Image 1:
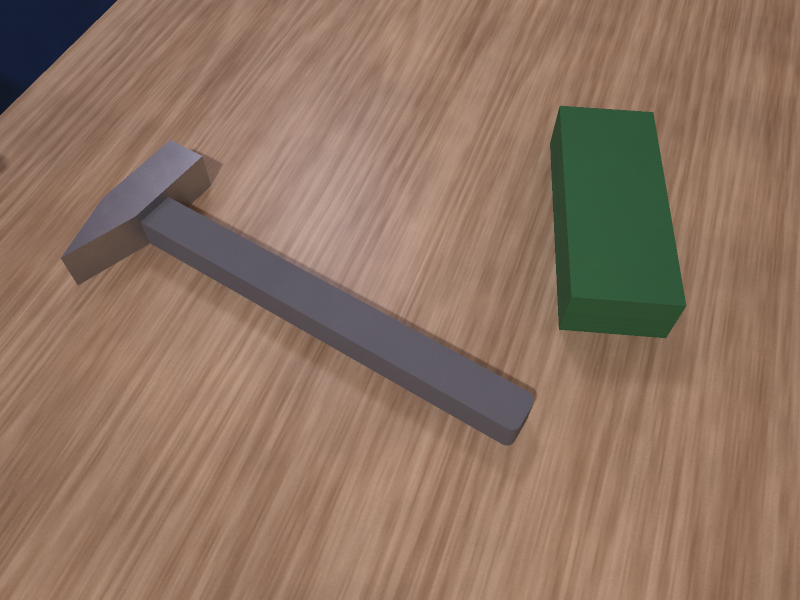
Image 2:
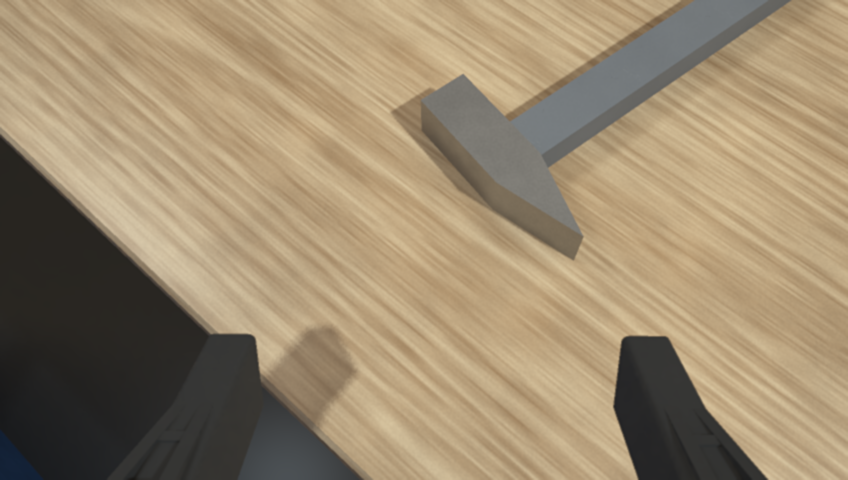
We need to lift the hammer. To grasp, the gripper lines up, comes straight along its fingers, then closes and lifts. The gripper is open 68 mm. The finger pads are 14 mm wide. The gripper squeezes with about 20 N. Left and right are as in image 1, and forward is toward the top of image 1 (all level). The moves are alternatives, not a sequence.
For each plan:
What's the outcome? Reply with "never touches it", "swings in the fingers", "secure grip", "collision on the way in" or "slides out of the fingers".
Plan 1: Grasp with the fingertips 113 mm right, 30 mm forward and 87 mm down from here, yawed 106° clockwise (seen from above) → slides out of the fingers
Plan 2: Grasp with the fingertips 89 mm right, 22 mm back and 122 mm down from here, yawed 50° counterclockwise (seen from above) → collision on the way in
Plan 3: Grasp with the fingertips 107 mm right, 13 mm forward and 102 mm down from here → secure grip
